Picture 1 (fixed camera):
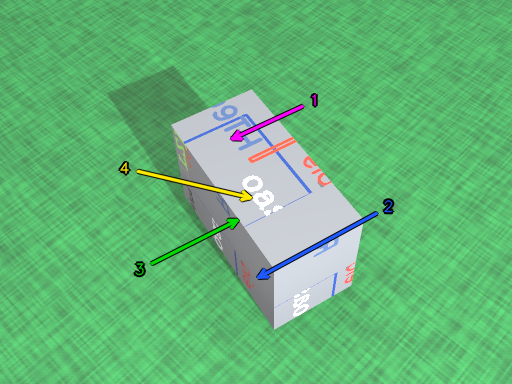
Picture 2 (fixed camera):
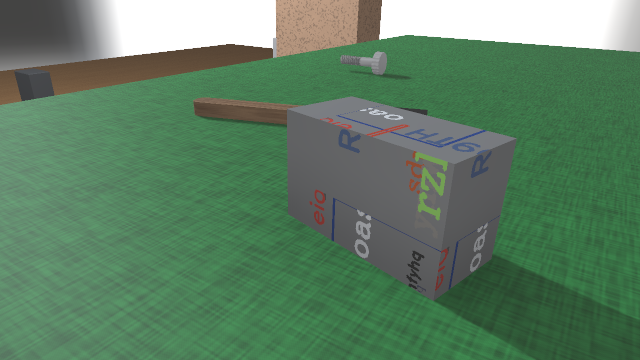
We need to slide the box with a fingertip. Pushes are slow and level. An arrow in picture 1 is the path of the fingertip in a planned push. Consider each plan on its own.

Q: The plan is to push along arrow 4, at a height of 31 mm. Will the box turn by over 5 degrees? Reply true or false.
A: true

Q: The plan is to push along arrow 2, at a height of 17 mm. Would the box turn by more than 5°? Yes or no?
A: Yes

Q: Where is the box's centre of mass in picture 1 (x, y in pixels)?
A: (262, 206)

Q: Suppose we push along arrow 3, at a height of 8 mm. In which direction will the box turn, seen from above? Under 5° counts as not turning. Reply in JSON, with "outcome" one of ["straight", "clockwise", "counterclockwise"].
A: {"outcome": "clockwise"}
